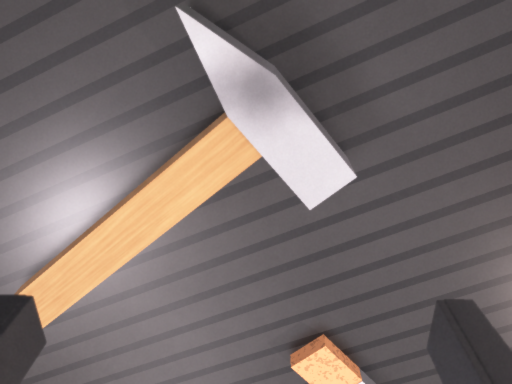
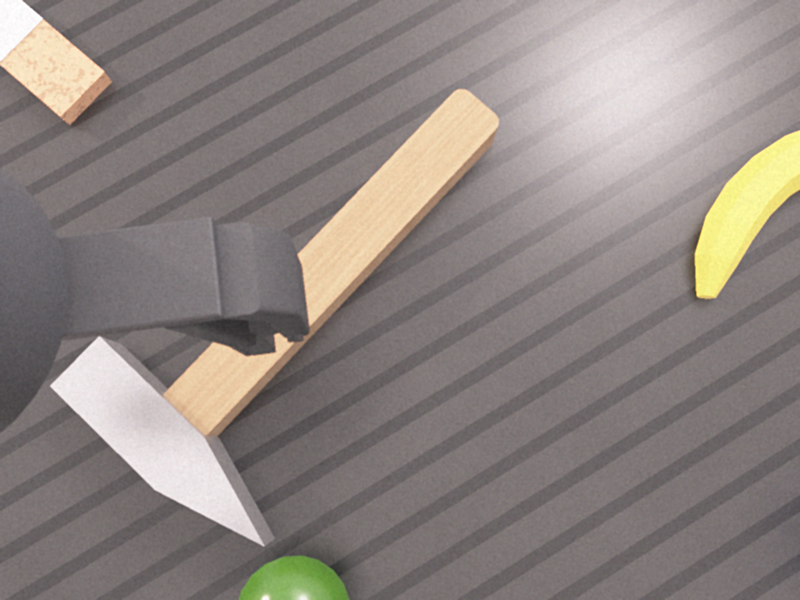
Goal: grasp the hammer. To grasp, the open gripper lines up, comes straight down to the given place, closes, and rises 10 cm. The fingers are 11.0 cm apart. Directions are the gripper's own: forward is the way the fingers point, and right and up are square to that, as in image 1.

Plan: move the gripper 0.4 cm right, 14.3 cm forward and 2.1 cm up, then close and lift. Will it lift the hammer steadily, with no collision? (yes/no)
no

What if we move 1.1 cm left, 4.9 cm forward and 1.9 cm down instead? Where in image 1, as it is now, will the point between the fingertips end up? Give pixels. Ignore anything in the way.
(217, 273)

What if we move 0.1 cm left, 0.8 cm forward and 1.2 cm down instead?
(231, 334)
